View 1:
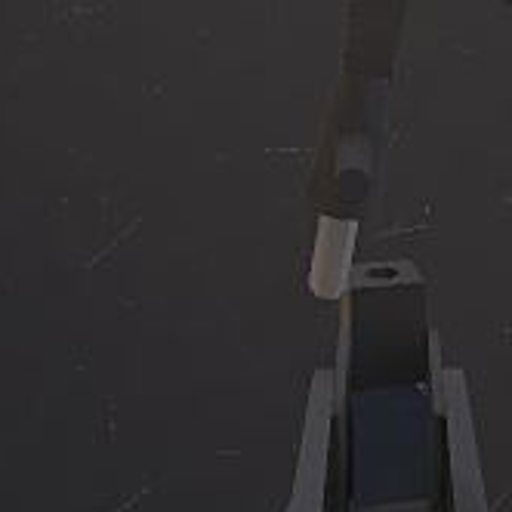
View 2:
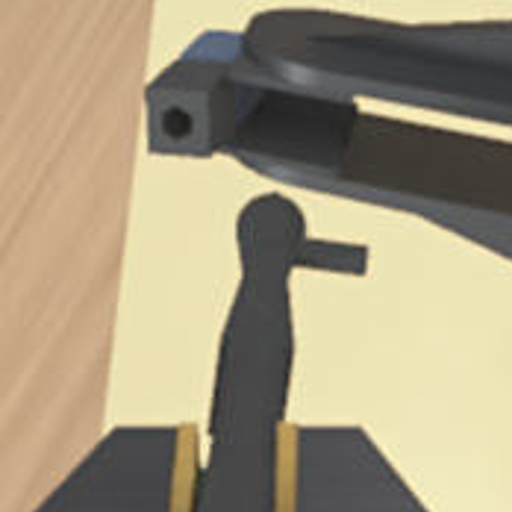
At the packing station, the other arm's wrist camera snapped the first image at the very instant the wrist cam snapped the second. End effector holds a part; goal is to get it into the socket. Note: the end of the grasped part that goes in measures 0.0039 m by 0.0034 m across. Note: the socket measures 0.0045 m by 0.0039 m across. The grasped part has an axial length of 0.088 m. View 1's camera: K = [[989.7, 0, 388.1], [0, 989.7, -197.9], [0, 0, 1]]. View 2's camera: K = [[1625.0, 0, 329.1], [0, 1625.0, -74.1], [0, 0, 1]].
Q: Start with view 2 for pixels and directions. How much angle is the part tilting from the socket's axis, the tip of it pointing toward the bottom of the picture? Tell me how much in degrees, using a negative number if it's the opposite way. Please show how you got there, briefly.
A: Tip at (274, 204)
50 mm back along its center line: (254, 366)
If it were straight, that would be at (111, 440)
The difference has a component of 80.7 px toward the top of the picture
At about 10.38 px/mm, that's 80.7 / 10.38 = 7.8 mm
Its rear end leans asin(7.8 / 50) = 9° that way, so its tip points toward the bottom of the picture
Final answer: 9

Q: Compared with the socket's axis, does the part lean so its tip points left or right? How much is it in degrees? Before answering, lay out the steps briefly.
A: Tip at (274, 204)
50 mm back along its center line: (254, 366)
If it were straight, that would be at (111, 440)
The difference has a component of 137.4 px right
At about 11.14 px/mm, that's 137.4 / 11.14 = 12.3 mm
Its rear end leans asin(12.3 / 50) = 14° that way, so its tip points left
Final answer: Left, 14°

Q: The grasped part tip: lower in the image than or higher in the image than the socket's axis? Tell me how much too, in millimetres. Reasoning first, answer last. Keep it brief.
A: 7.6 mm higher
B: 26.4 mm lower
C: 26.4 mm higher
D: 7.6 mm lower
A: Tip at (274, 204), socket at (177, 123)
Gap along the axis ≈ 3.1 mm
Pushed straight in, it lands at (281, 193)
Its miss has a component of 59.8 px toward the bottom of the picture
Scale that way ≈ 7.9 px/mm
Offset = 59.8 / 7.9 = 7.6 mm
Final answer: D

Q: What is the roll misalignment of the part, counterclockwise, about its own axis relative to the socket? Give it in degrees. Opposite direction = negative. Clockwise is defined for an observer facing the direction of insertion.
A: -8
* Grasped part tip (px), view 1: (326, 289)
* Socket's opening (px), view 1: (381, 273)
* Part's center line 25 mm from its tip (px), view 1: (368, 54)
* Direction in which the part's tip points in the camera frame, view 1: [-0.17, 0.98, 0.09]
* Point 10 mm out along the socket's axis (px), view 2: (146, 155)
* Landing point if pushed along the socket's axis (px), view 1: (327, 321)
